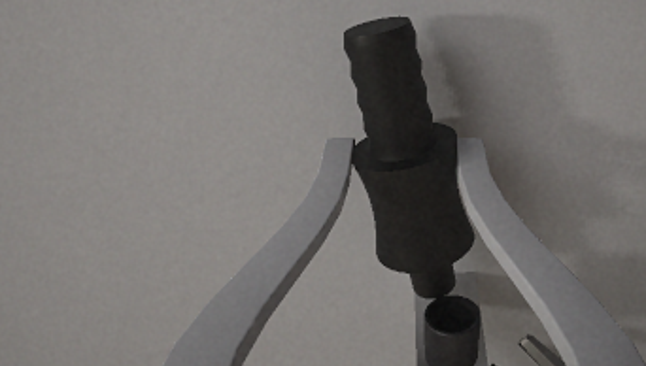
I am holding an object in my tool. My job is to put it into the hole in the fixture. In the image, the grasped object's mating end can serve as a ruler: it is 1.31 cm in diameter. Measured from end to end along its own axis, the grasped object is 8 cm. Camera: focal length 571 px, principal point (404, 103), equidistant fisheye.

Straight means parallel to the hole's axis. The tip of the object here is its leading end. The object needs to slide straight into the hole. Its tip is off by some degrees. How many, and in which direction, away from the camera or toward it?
6 degrees, toward the camera.
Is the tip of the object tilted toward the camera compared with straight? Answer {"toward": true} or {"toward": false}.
{"toward": true}
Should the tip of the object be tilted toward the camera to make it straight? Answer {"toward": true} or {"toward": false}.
{"toward": false}
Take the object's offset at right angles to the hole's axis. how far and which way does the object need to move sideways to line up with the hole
5.3 mm right
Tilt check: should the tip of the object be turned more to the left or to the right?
left
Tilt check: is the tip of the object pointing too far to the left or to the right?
right
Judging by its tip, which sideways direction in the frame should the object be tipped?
Left
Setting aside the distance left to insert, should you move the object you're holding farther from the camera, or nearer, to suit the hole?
Nearer
